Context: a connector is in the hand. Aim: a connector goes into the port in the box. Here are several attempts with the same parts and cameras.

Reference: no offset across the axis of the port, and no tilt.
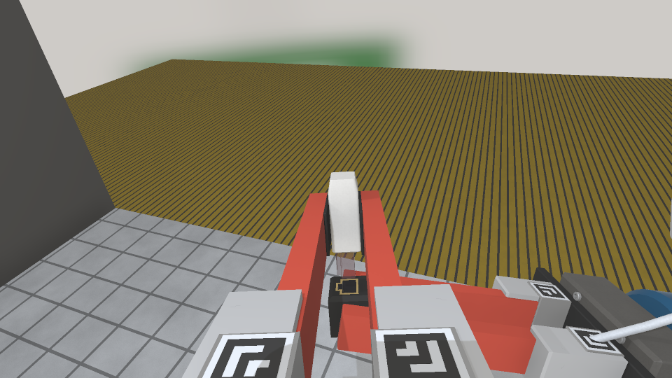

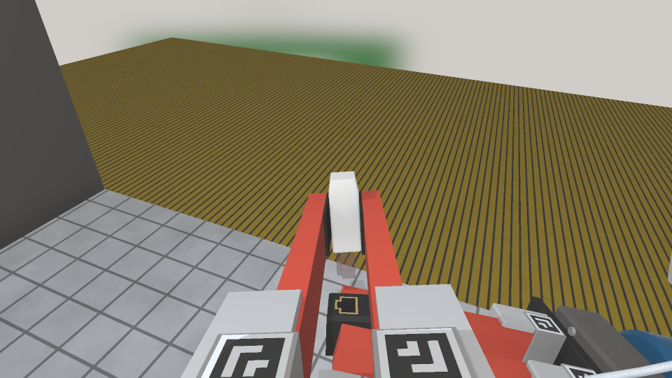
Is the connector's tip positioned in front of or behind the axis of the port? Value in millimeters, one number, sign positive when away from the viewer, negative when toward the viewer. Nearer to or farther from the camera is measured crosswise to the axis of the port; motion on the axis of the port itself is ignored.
+5
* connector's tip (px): (348, 272)
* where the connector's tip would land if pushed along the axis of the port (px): (347, 298)
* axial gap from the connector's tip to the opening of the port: 15 mm

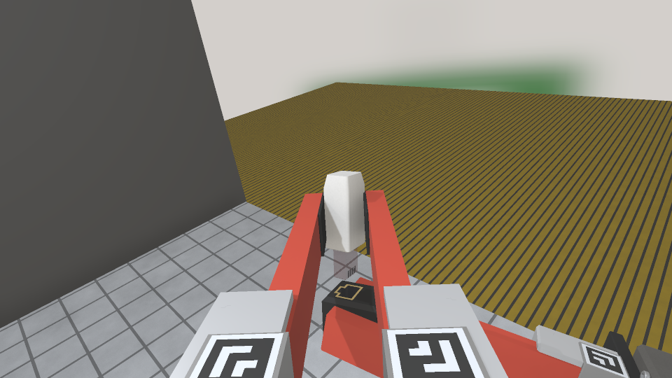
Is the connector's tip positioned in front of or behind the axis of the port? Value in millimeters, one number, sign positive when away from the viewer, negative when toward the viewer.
0
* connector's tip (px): (346, 274)
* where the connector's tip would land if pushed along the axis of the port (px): (346, 292)
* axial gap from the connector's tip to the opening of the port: 9 mm

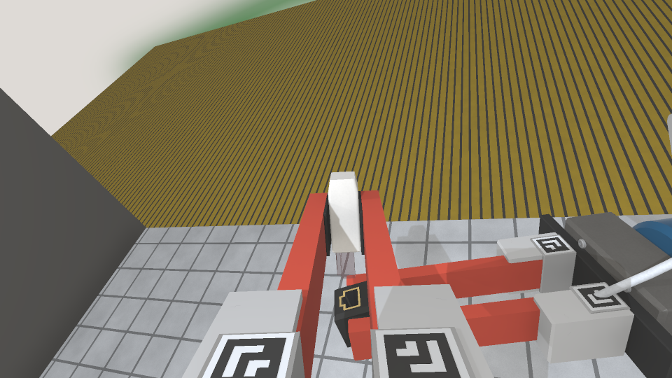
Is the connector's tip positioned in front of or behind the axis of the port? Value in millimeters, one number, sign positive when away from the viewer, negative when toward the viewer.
-2
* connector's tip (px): (348, 272)
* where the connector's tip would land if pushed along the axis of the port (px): (359, 297)
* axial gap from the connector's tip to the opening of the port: 17 mm

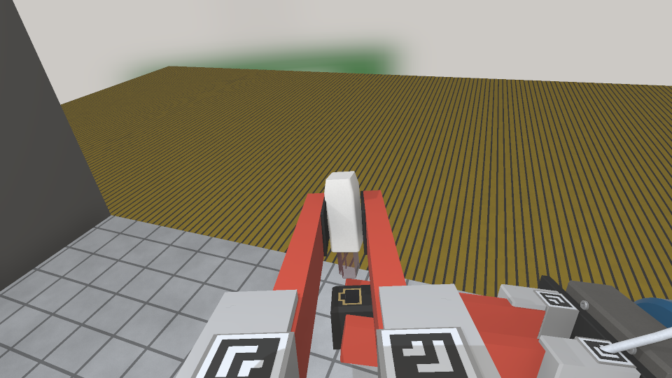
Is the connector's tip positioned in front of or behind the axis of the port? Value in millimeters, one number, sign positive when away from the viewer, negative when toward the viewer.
+6
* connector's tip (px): (351, 272)
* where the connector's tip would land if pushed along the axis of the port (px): (352, 290)
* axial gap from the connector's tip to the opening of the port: 10 mm

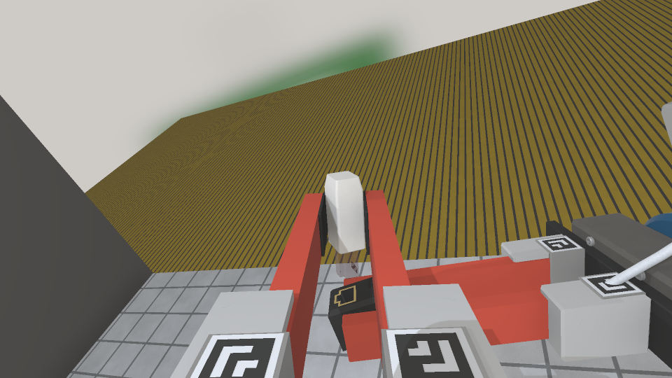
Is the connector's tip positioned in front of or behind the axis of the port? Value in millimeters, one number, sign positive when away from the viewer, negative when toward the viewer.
+3
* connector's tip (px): (348, 272)
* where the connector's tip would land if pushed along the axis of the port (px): (354, 288)
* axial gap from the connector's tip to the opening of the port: 10 mm

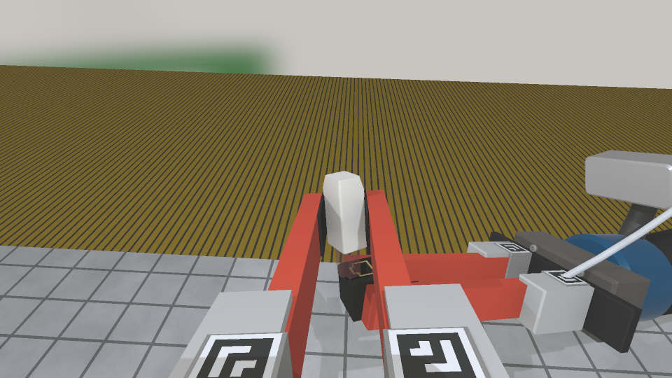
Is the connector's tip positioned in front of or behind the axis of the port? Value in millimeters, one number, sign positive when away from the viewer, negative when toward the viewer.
-4
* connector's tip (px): (349, 272)
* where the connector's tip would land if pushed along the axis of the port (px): (349, 273)
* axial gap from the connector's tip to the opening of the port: 0 mm

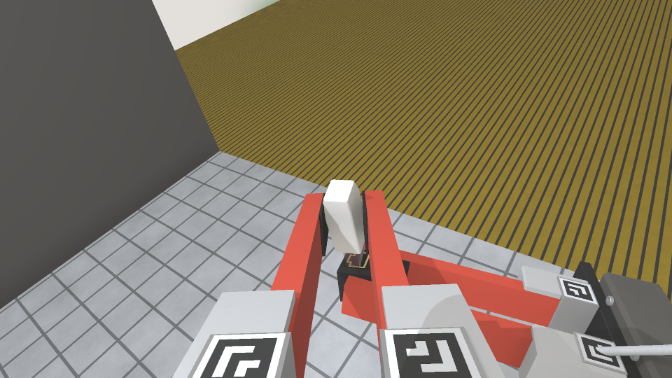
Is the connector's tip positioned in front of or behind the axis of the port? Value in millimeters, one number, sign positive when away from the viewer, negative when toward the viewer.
-4
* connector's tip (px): (356, 257)
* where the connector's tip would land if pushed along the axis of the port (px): (356, 264)
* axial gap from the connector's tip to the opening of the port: 4 mm
